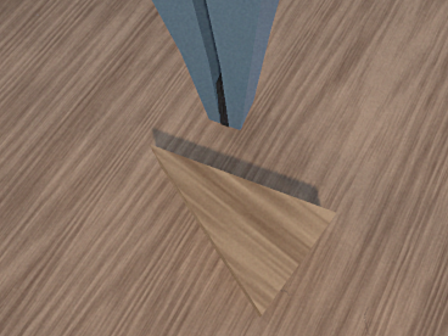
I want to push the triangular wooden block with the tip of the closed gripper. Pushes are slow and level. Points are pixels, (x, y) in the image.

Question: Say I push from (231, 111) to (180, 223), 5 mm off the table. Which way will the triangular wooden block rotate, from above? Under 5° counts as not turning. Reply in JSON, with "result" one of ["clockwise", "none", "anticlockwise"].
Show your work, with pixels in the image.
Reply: In the image, it goes mostly down.
The center of mass is at (246, 227).
The push's line passes left of the center of mass.
Pushing down, left of the center of mass, turns it counterclockwise.
Answer: {"result": "anticlockwise"}
